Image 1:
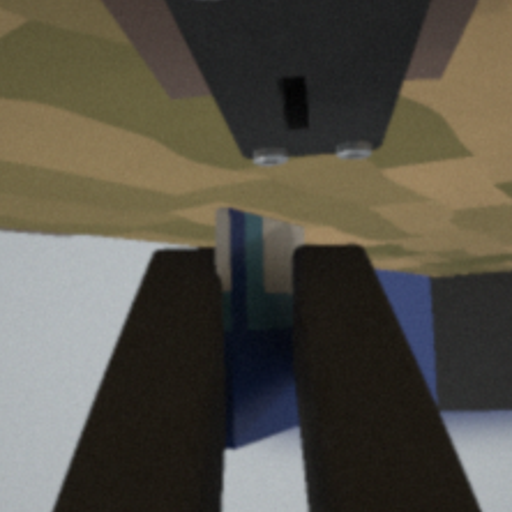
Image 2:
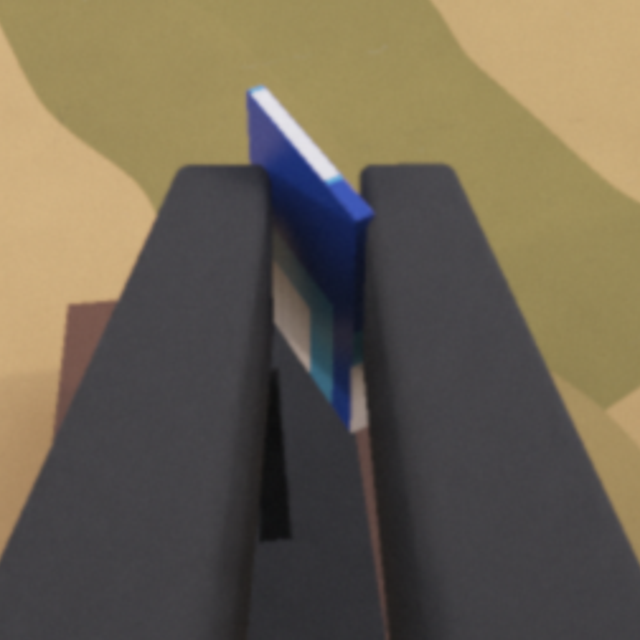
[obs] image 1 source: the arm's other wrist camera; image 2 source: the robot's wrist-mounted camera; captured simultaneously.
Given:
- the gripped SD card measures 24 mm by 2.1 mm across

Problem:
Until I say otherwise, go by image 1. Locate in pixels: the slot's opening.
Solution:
[295, 107]
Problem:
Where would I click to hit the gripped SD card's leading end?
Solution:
[264, 218]
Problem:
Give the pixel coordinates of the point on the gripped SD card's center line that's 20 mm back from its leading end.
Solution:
[267, 354]
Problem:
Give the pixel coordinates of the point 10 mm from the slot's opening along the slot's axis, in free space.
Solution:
[300, 170]
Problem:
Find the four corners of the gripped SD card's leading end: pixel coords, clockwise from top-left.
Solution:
[215, 208], [228, 206], [304, 226], [292, 227]
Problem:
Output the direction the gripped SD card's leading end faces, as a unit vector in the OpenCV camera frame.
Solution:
[-0.02, -1.00, -0.01]
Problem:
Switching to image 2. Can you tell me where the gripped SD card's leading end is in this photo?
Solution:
[308, 357]
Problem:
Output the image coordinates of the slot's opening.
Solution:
[268, 448]
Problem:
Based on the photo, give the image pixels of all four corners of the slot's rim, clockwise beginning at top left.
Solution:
[249, 371], [277, 368], [291, 537], [259, 541]
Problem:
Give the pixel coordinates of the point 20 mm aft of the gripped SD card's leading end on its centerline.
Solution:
[306, 233]
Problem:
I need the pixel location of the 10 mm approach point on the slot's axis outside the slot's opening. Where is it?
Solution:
[263, 398]
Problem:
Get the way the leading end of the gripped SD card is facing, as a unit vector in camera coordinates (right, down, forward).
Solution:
[0.01, 0.81, 0.59]
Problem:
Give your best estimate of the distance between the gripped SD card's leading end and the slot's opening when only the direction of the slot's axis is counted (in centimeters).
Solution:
1.67
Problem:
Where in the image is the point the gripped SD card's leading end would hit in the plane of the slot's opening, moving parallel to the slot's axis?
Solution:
[314, 444]
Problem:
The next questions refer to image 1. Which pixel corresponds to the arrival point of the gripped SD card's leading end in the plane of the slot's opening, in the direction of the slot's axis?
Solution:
[256, 110]
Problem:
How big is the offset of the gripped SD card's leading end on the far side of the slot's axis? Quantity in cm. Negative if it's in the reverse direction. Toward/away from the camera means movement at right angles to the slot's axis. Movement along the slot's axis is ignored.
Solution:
0.02
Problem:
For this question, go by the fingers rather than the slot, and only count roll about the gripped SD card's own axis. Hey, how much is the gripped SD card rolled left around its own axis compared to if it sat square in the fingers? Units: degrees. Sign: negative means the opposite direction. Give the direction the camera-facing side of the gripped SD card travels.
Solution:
28
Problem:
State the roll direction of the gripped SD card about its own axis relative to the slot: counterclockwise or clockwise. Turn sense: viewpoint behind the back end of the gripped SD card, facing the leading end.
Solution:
counterclockwise
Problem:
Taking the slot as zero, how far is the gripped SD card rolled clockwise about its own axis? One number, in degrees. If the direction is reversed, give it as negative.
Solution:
-23
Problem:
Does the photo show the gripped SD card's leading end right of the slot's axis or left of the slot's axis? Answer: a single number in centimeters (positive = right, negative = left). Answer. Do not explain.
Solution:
-0.59
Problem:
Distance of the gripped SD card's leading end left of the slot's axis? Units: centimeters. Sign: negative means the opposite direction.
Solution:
0.59
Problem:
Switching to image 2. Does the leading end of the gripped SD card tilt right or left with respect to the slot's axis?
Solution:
left
